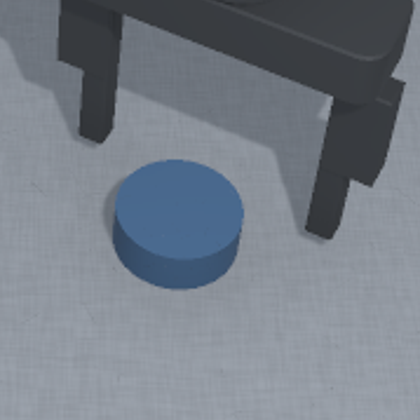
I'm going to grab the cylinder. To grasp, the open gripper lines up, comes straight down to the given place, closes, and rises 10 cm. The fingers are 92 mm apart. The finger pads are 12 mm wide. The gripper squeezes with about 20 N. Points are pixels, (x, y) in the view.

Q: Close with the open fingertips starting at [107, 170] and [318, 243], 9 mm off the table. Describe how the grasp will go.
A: It slips out of the fingers as they lift.
